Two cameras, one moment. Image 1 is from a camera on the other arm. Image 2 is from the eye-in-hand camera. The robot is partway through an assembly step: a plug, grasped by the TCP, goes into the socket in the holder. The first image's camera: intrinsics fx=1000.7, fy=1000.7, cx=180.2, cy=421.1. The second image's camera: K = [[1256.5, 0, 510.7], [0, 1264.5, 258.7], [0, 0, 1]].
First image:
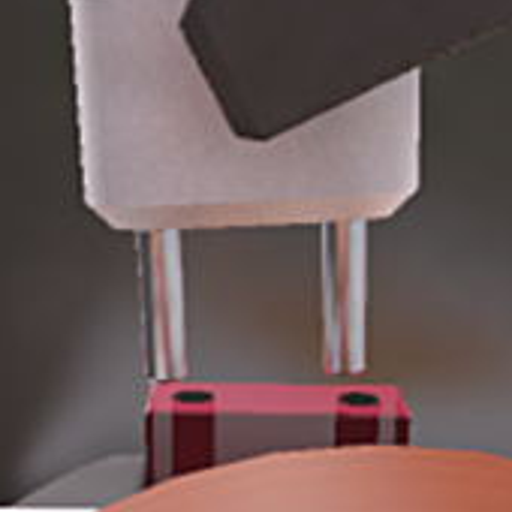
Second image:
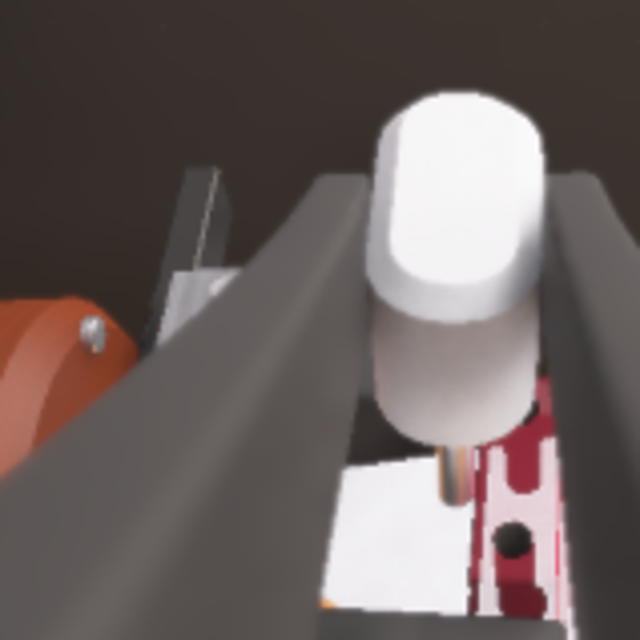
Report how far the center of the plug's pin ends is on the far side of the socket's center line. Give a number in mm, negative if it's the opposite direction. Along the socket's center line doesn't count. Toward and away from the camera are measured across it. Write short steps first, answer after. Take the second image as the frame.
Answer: The second image: leading end at (458, 430), socket at (516, 471)
The first image: leading end at (254, 375), socket at (275, 397)
Let g be the gap along the axis, d the offset away from the second image's camera, and s the offset to the right in the second image
s ≈ -6.7 mm
In the second image it looks 5.4 mm out along the axis: 0.54 g + 0.84 d + 0.03 s = 5.4
In the first image it looks 2.3 mm out along the axis: 0.94 g - 0.06 d + 0.33 s = 2.3
Solving: g = 5.0 mm, d = 3.4 mm
Final answer: 3.4
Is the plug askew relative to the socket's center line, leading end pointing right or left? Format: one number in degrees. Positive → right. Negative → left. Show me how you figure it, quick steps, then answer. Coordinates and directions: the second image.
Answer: Leading end at (458, 430)
30 mm back along its center line: (457, 257)
If it were straight, that would be at (439, 266)
The difference has a component of 18.5 px right
At about 9.44 px/mm, that's 18.5 / 9.44 = 2.0 mm
Its back end leans asin(2.0 / 30) = 4° that way, so its leading end points left
Final answer: -4
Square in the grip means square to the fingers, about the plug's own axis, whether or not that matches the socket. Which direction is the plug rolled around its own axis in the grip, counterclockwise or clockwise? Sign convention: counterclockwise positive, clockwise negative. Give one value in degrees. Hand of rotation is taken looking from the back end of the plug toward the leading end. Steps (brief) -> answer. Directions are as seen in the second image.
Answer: Across its leading end, its midline runs from (441, 429) to (475, 430)
Square in the fingers, that would run from (441, 430) to (475, 430)
So it's rolled about 1° clockwise
Final answer: -1
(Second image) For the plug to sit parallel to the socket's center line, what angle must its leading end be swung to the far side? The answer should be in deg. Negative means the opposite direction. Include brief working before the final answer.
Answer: If it were straight, the plug would be seen about 35° from end-on
It's seen about 37° from end-on
Its back end leans 37 - 35 = 2° to the far side, so its leading end points to the near side
Final answer: 2
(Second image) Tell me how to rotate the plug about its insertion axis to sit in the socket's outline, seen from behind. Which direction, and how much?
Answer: Clockwise, 3 degrees
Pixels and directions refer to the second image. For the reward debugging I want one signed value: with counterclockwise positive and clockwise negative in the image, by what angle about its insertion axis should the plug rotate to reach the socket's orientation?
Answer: -3°
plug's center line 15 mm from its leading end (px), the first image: (251, 233)
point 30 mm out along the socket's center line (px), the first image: (283, 127)
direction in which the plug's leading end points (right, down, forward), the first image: [0.05, 0.95, 0.30]
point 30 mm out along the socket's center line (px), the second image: (507, 316)
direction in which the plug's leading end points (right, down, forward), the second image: [-0.03, 0.70, 0.71]
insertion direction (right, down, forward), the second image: [0.04, 0.67, 0.74]
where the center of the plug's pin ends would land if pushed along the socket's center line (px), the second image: (461, 453)
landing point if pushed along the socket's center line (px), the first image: (253, 419)
